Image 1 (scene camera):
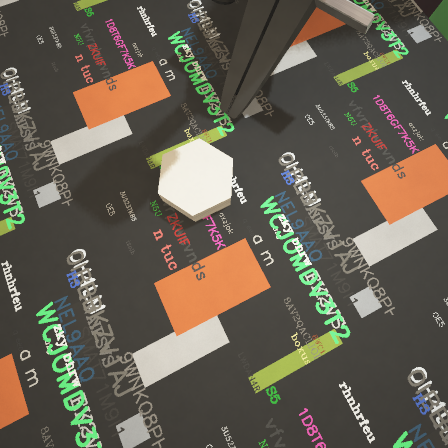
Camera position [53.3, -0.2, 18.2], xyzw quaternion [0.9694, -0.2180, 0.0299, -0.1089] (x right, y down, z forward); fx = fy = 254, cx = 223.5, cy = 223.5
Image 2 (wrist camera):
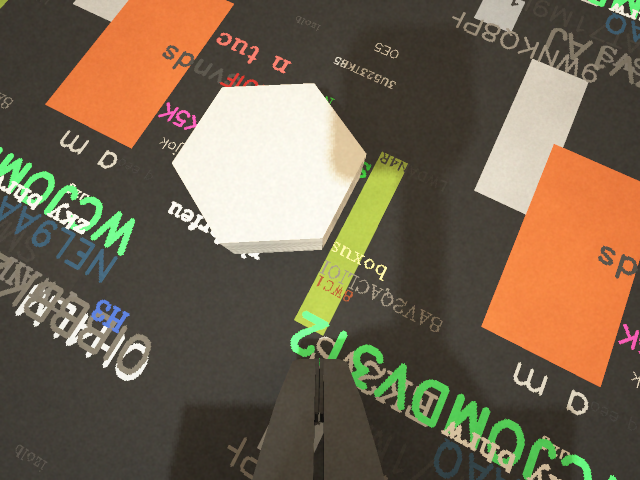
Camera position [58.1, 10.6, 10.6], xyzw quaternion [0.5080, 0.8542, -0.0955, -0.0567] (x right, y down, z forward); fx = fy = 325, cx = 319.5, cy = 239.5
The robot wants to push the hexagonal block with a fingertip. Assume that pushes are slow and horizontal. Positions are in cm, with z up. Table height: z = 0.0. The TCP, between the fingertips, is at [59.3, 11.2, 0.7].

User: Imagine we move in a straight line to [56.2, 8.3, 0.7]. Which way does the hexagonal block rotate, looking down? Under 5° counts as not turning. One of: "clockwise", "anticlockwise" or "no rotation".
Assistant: no rotation

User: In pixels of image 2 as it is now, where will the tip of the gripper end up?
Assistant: [283, 224]

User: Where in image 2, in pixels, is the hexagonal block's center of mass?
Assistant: [273, 170]

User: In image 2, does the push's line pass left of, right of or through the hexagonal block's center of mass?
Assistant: Through it

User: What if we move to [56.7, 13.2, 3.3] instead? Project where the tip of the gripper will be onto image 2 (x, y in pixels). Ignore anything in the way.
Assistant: [455, 317]

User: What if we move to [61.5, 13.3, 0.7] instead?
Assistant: [347, 479]
